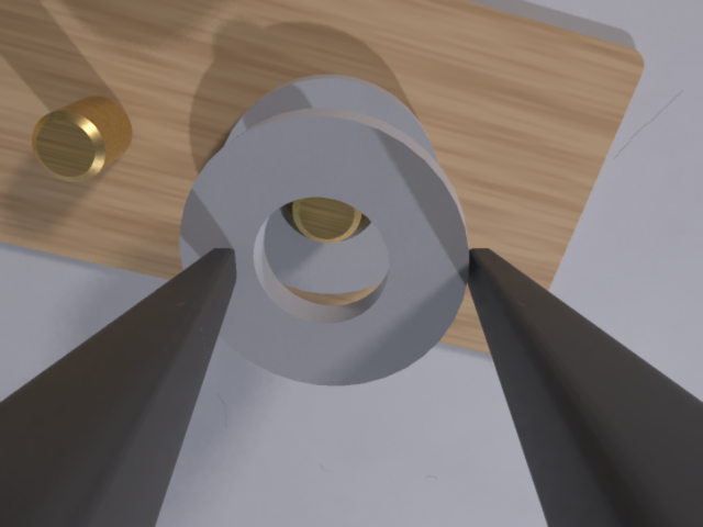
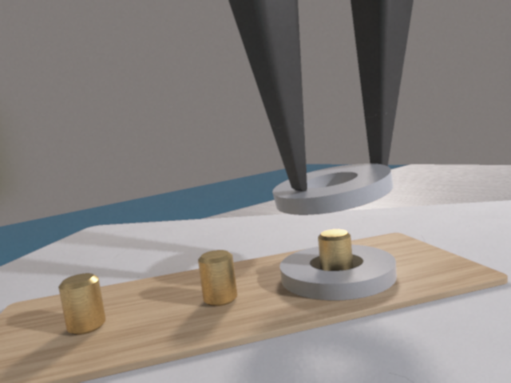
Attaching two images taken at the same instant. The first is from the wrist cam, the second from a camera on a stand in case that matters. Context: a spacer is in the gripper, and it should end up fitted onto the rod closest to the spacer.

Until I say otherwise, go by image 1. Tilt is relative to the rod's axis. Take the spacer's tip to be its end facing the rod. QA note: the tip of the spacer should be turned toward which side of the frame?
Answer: Left
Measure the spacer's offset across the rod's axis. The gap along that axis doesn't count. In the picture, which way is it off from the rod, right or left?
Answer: right
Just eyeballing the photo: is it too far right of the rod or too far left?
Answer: It's too far right.
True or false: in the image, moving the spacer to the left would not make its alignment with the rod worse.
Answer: True
